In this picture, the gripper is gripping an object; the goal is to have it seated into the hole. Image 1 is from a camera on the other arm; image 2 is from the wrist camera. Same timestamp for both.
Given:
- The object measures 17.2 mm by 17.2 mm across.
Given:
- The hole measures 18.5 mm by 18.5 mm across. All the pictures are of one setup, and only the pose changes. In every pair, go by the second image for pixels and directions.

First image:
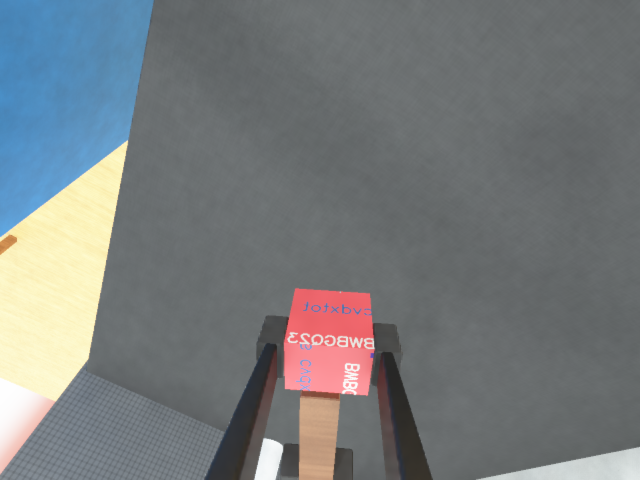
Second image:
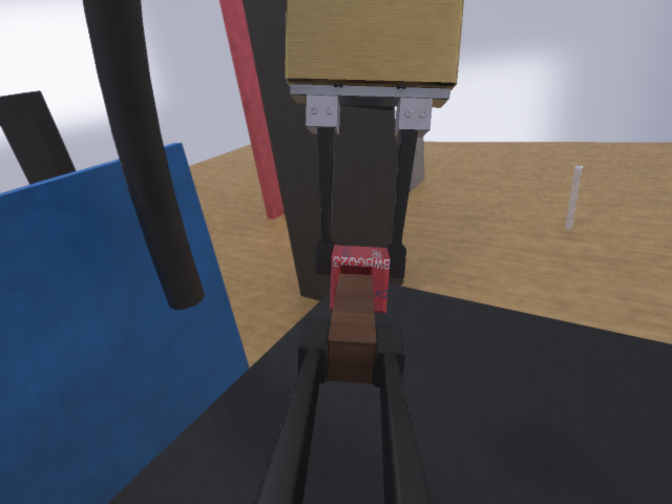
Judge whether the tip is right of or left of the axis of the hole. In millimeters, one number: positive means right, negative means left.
0.0
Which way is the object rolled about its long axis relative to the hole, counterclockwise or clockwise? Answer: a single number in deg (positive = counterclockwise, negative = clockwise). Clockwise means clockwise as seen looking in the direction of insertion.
0
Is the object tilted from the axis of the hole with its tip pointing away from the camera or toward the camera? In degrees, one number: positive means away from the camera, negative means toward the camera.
0
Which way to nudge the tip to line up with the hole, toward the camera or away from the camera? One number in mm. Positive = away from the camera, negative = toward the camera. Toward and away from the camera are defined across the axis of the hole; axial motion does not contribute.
0.0
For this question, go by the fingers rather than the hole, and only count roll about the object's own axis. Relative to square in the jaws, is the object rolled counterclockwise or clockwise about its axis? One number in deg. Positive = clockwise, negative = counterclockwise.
0
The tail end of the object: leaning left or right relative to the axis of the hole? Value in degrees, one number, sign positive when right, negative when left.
0
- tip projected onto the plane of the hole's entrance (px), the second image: (354, 283)
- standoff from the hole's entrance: 9.6 mm

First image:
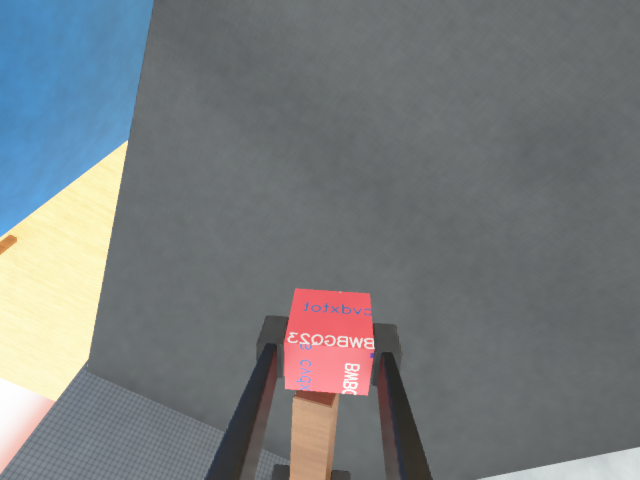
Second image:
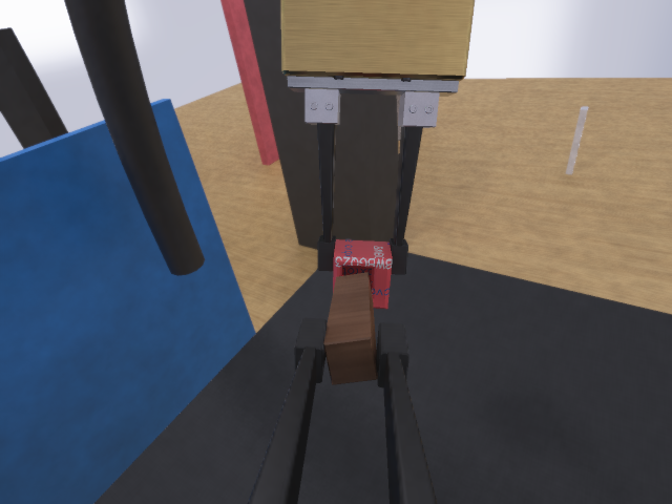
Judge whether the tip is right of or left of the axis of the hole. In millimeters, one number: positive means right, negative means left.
-1.3
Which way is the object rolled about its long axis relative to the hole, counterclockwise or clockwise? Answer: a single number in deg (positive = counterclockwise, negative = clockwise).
12
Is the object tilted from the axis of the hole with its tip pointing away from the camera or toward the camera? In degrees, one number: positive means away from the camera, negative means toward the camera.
8
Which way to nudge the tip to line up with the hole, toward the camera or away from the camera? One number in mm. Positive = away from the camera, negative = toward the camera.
1.8
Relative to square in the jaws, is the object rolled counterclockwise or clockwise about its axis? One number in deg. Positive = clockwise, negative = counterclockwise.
-12
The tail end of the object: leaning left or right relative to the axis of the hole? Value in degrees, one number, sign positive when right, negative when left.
-1
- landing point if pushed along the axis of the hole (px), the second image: (354, 279)
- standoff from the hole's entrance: 11.5 mm

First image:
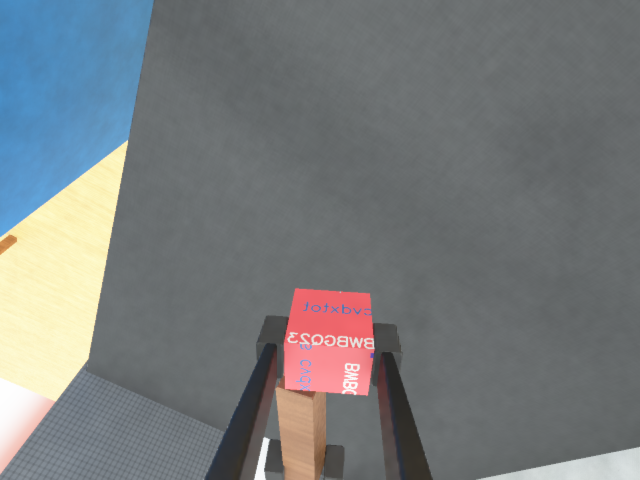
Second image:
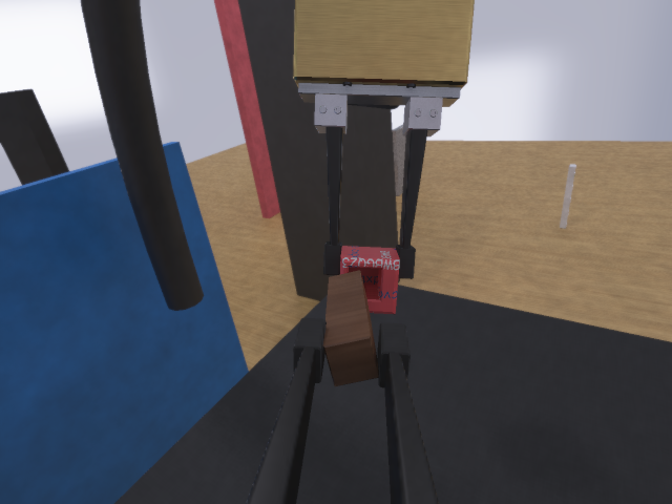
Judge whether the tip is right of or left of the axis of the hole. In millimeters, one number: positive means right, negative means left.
-8.9
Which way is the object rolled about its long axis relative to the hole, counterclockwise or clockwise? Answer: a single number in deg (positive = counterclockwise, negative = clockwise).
16
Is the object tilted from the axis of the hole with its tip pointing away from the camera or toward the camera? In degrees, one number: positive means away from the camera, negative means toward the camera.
0
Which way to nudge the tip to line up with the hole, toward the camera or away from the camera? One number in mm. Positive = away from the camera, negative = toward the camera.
0.6
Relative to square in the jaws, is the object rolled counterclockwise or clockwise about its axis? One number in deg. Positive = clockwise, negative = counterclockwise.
-16
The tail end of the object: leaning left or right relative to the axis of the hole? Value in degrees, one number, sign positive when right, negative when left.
2
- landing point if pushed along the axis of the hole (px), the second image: (348, 283)
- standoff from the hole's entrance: 7.7 mm

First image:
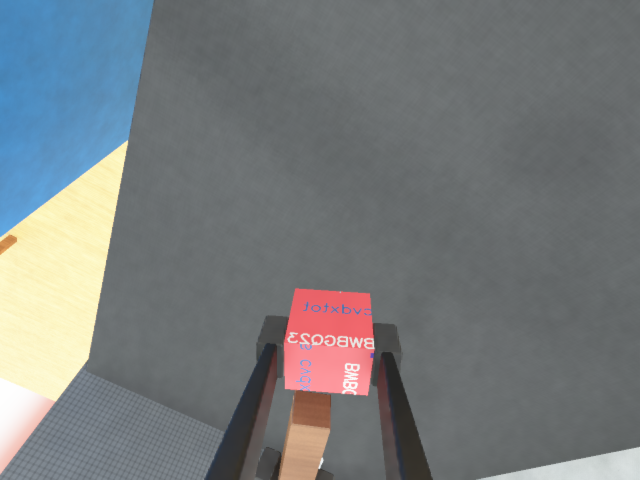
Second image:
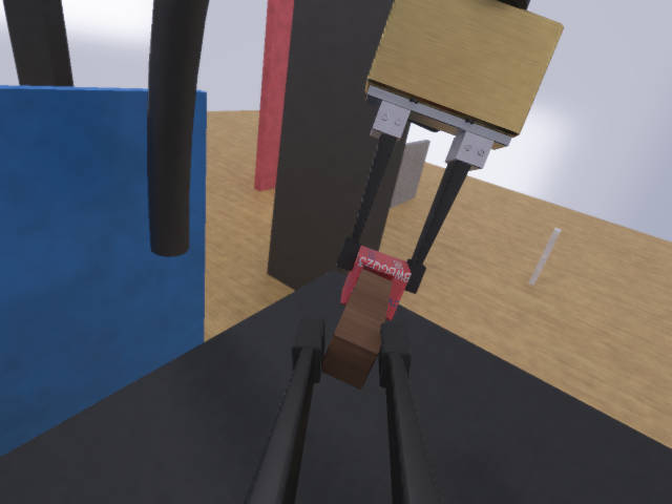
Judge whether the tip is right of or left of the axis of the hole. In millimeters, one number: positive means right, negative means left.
-0.8
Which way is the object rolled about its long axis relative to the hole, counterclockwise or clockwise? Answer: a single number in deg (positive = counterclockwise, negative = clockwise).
-2
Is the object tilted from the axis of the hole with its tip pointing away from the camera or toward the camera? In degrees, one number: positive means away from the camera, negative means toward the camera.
0
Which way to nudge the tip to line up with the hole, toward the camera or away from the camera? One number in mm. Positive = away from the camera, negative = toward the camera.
6.4
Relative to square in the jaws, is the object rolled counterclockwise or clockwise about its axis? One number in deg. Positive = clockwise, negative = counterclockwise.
19
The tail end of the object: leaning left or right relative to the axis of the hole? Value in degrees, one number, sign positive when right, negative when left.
-8
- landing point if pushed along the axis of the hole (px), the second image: (370, 275)
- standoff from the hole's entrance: 21.0 mm

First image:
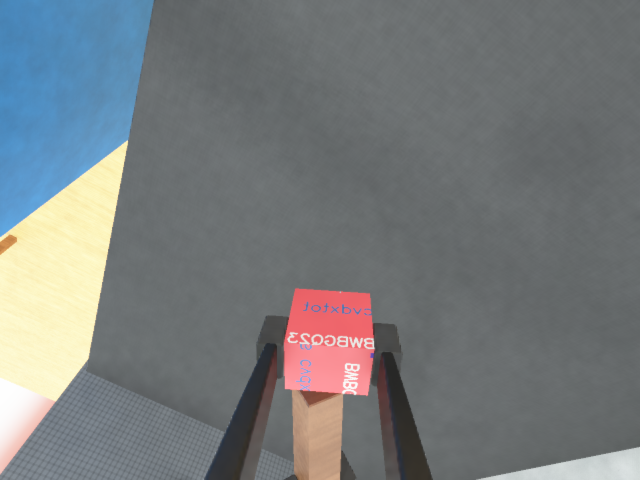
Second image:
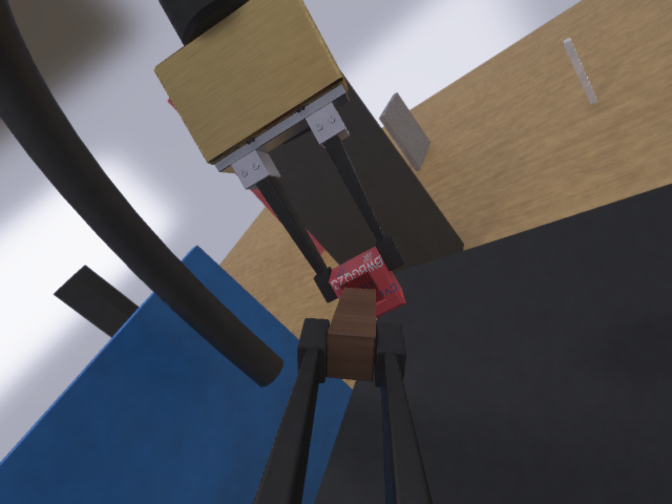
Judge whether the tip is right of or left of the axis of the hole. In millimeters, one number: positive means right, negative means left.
-1.5
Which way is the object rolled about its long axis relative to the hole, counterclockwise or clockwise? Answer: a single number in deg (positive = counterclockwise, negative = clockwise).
-32
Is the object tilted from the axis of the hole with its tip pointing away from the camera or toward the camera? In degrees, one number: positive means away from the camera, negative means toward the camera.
8
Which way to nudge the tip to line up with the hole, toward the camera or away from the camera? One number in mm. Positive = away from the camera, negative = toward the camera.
-0.8
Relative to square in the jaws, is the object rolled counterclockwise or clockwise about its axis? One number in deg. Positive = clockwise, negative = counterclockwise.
0
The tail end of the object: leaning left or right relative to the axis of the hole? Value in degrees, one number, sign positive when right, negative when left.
-2
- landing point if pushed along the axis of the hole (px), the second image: (359, 294)
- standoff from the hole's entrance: 12.8 mm
